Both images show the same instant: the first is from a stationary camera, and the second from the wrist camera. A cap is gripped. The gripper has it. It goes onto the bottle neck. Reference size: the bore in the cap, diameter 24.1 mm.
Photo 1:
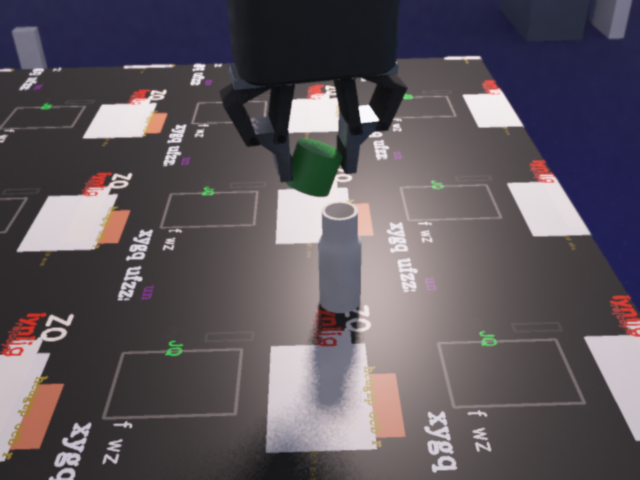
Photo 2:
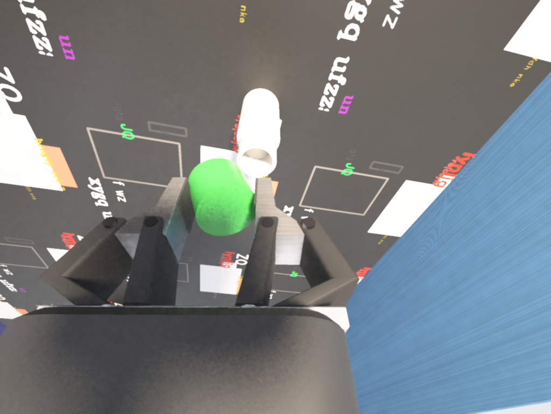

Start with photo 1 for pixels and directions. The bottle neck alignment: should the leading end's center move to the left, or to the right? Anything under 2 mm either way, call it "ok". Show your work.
Leading end at (306,187), bottle neck at (339,210)
Gap along the axis ≈ 18.6 mm
Pushed straight on, it lands at (307,214)
Its miss has a component of 32.1 px to the left
Scale that way ≈ 1.65 px/mm
Offset = 32.1 / 1.65 = 19.5 mm
=> Right
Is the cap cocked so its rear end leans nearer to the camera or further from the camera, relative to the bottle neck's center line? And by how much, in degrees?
11° further
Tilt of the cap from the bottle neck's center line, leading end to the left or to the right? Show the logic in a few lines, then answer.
Leading end at (306,187)
20 mm back along its center line: (317,155)
If it were straight, that would be at (305,156)
The difference has a component of 11.9 px to the right
At about 1.74 px/mm, that's 11.9 / 1.74 = 6.8 mm
Its rear end leans asin(6.8 / 20) = 20° that way, so its leading end points to the left
=> Left
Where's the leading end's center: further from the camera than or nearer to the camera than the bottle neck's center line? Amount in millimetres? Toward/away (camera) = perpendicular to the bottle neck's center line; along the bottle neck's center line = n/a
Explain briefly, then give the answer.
Photo 1: leading end at (306,187), bottle neck at (339,210)
Photo 2: leading end at (216,182), bottle neck at (256,161)
Let g be the gap along the axis, d the offset away from photo 1's camera, and s the offset to the right in photo 1
s ≈ -19.4 mm
In photo 1 it looks 13.8 mm out along the axis: 0.85 g + 0.52 d + 0.01 s = 13.8
In photo 2 it looks 11.9 mm out along the axis: 0.59 g - 0.8 d + 0.09 s = 11.9
Solving: g = 18.5 mm, d = -3.4 mm
=> 3.4 mm nearer
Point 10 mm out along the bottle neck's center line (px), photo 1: (339,196)
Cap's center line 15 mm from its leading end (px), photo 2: (223,199)
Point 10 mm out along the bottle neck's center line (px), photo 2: (255,173)
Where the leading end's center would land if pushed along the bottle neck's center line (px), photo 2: (221,160)
